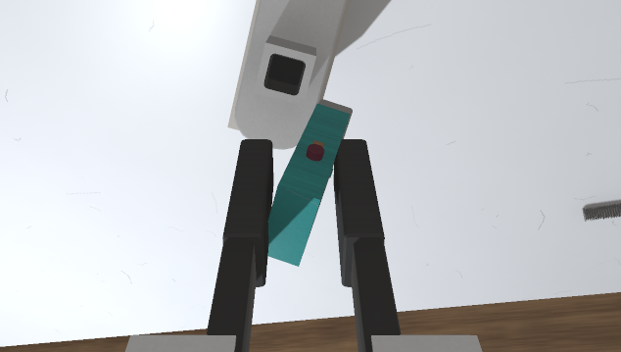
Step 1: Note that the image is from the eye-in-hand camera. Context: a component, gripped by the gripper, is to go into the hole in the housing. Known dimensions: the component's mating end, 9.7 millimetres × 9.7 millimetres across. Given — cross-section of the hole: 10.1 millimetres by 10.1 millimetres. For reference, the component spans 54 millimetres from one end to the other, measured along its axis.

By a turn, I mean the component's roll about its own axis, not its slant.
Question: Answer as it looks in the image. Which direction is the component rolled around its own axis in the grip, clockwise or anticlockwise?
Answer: Clockwise
